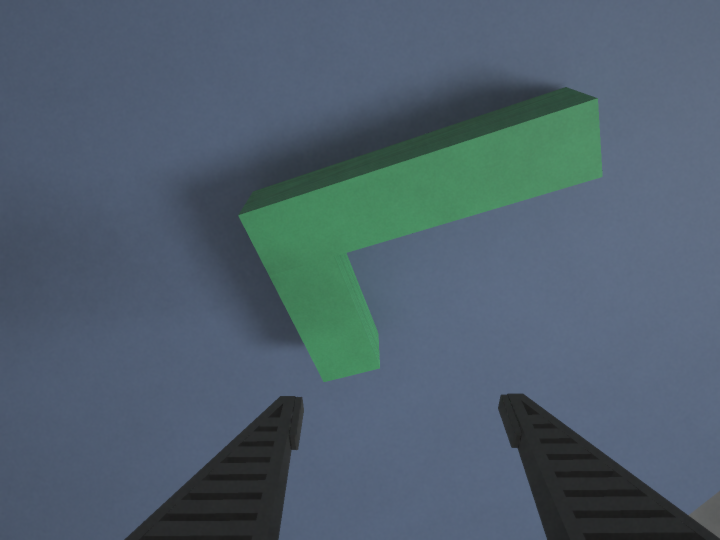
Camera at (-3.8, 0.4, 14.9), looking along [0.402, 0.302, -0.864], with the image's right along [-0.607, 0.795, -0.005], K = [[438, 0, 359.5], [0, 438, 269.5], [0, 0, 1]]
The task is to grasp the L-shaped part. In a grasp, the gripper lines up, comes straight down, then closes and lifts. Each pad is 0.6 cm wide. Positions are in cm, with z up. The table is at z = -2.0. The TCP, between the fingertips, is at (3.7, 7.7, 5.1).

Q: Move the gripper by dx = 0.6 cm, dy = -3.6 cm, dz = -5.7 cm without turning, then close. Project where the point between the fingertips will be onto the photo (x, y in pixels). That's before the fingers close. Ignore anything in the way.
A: (313, 264)

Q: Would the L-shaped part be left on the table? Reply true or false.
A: false
